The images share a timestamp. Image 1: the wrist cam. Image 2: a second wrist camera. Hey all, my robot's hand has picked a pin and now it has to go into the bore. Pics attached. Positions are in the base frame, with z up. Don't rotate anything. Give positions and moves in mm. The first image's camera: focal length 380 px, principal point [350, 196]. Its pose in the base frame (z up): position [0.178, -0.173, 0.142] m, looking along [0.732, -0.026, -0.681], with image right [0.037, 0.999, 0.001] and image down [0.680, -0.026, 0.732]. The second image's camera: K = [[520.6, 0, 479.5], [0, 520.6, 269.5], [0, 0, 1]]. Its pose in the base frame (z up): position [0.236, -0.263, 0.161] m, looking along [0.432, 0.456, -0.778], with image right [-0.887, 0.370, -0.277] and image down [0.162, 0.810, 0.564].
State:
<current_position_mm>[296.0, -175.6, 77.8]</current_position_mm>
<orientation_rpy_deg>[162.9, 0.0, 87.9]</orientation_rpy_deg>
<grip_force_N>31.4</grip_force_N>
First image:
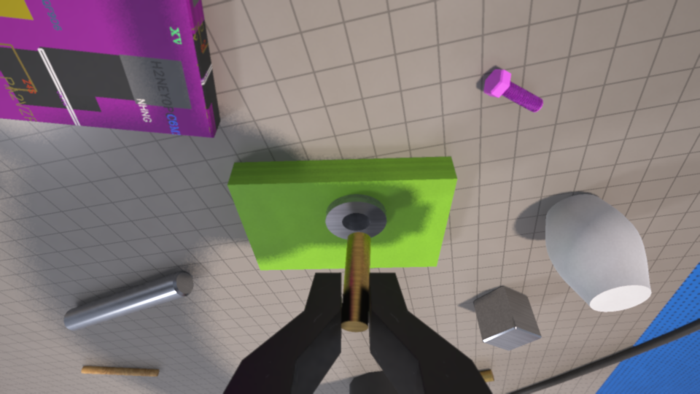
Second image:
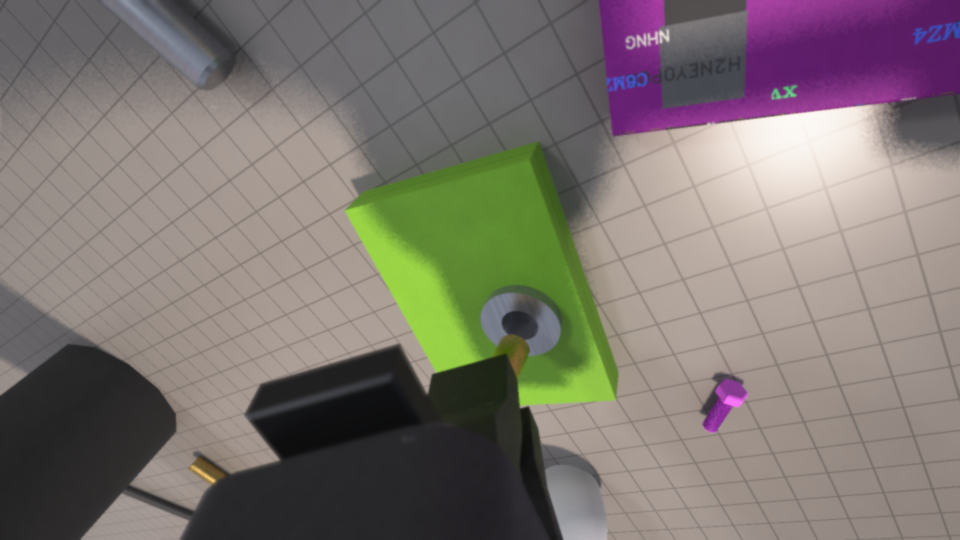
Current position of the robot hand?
[296.0, -175.6, 77.8]
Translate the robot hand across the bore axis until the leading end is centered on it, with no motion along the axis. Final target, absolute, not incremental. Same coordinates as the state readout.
[295.9, -176.6, 77.8]
